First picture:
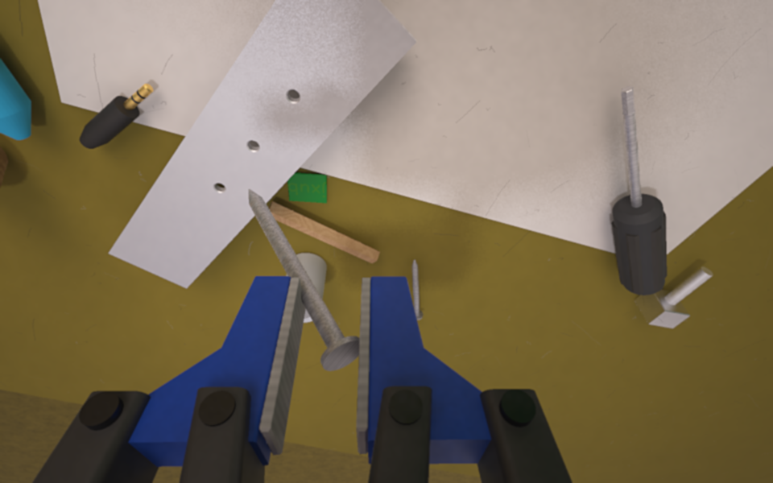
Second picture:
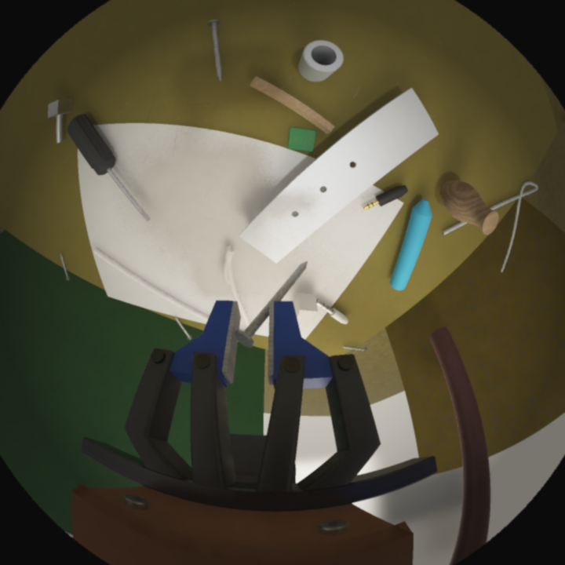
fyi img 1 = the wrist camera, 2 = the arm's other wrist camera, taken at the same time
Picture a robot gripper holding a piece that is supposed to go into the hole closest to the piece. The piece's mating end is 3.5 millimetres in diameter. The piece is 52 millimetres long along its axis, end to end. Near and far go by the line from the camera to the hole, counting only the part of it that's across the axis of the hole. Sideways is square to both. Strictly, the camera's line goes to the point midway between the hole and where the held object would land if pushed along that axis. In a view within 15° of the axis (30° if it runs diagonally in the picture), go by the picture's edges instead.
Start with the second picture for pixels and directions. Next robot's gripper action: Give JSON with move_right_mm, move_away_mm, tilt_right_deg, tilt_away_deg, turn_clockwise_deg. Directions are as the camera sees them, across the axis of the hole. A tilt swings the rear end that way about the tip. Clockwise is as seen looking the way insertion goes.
{"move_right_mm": -2.2, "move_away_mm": -0.4, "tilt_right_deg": 29, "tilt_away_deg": 9, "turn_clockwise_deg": 0}

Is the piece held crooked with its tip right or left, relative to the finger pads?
right
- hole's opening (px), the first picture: [293, 96]
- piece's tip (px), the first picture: [249, 189]
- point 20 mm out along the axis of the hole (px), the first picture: [283, 123]
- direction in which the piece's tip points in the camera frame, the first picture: [-0.52, -0.62, 0.59]
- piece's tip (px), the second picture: [307, 261]
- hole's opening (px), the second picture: [295, 214]
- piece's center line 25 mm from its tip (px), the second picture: [282, 292]
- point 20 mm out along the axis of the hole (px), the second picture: [297, 227]
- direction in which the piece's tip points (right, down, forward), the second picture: [0.49, -0.57, 0.66]
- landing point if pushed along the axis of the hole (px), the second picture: [298, 214]
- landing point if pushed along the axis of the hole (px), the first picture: [286, 96]
